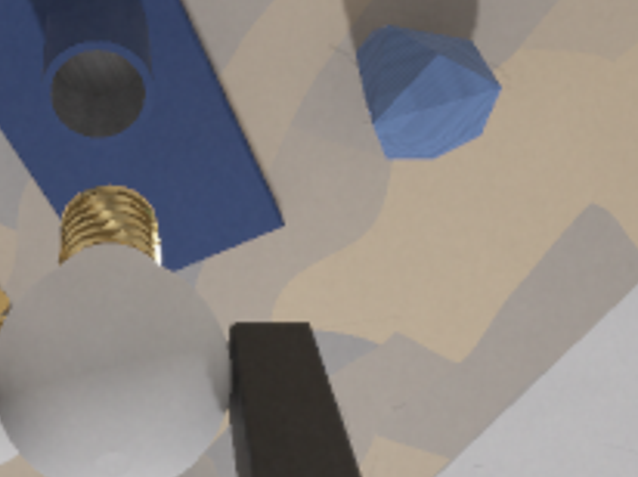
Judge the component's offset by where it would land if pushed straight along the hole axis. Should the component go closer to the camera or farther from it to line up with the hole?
Closer

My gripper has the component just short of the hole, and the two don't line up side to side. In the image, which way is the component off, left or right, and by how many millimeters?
Right, 1 mm

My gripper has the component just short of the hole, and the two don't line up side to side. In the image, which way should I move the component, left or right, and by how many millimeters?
Left, 1 mm
